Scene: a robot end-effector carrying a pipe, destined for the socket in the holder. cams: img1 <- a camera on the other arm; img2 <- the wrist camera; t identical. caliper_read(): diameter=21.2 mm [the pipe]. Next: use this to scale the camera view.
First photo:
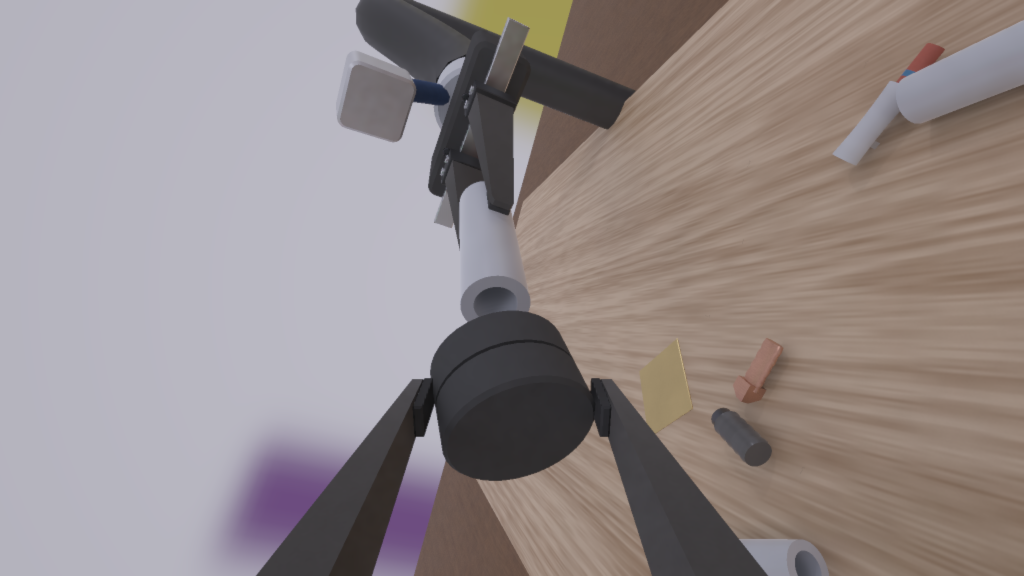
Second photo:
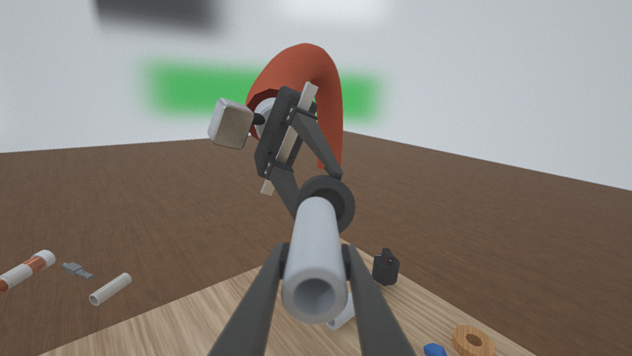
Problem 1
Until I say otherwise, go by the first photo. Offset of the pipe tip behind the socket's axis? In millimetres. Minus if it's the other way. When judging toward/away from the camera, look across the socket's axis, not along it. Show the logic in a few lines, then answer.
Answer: Tip at x=495, y=304, socket at x=498, y=363
Gap along the axis ≈ 18.2 mm
Pushed straight in, it lands at x=511, y=345
Its miss has a component of 12.3 px toward the viewer
Scale that way ≈ 2.54 px/mm
Offset = 12.3 / 2.54 = 4.8 mm
Answer: -4.8

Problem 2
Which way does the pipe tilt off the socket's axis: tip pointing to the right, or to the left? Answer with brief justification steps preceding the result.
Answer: Tip at x=495, y=304
50 mm back along its center line: x=487, y=226
If it were straight, that would be at x=466, y=226
The difference has a component of 19.7 px to the right
At about 2.58 px/mm, that's 19.7 / 2.58 = 7.6 mm
Its tail end leans asin(7.6 / 50) = 9° that way, so its tip points to the left
Answer: Left

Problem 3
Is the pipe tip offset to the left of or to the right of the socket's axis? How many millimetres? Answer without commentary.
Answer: Right, 4.8 mm

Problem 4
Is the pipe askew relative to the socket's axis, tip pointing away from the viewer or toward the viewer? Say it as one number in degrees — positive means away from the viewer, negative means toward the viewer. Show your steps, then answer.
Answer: Tip at x=495, y=304
50 mm back along its center line: x=487, y=226
If it were straight, that would be at x=466, y=226
The difference has a component of 6.3 px away from the viewer
At about 2.25 px/mm, that's 6.3 / 2.25 = 2.8 mm
Its tail end leans asin(2.8 / 50) = 3° that way, so its tip points toward the viewer
Answer: -3
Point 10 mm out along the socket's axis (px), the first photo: x=490, y=339
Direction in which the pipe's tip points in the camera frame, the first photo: [0.10, 0.58, -0.81]
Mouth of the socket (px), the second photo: x=325, y=207
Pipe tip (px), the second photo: x=316, y=215
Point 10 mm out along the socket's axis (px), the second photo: x=326, y=210
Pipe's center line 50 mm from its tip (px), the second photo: x=315, y=262
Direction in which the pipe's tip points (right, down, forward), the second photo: [0.01, -0.23, 0.97]
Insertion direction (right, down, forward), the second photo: [-0.04, -0.08, 1.00]
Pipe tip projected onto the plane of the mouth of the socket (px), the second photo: x=314, y=208

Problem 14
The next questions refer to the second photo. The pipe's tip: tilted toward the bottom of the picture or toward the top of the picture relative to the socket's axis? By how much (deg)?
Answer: Up, 9°

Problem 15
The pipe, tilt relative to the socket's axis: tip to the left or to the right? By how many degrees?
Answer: Right, 3°

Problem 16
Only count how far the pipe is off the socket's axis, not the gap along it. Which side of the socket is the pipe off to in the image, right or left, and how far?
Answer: Left, 6.7 mm
